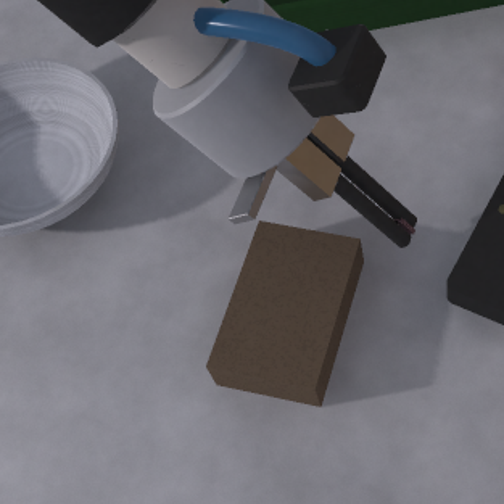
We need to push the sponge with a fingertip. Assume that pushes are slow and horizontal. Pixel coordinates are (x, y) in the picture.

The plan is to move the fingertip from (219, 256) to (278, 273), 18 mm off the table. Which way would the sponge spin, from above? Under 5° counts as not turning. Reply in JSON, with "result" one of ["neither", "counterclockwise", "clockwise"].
{"result": "clockwise"}
